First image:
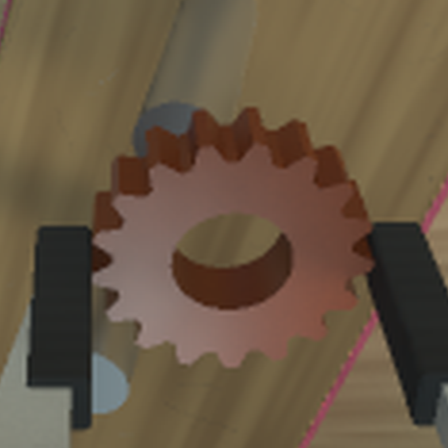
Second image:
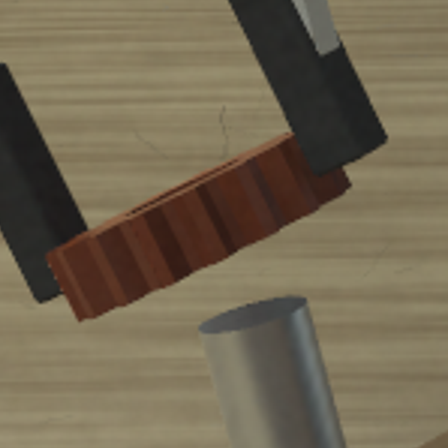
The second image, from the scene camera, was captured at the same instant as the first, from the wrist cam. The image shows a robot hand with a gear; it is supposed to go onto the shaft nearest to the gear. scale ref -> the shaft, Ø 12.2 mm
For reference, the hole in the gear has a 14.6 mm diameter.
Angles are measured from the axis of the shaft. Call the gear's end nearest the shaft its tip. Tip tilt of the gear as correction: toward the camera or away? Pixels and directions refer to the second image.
As correction, the tip should be tilted 7° away from the camera.
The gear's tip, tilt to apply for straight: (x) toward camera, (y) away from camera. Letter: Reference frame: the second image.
y
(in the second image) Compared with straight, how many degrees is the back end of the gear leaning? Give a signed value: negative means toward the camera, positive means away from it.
+7°
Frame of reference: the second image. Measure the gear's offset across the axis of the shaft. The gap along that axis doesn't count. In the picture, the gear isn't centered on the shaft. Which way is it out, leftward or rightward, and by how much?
Leftward, 2.2 mm
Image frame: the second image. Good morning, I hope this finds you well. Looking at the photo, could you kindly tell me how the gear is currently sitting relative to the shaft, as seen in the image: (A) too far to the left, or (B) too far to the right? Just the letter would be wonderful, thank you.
A
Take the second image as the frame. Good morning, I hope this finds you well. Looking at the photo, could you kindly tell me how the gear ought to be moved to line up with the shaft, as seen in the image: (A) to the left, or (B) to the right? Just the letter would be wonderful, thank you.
B
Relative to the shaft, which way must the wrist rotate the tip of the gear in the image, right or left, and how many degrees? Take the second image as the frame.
Left, 11 degrees
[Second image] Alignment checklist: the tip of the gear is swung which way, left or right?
right
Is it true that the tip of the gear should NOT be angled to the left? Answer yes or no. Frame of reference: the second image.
no
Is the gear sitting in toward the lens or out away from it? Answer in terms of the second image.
out
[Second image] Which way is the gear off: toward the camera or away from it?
Away from the camera, 9.7 mm.
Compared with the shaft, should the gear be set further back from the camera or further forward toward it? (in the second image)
Further forward
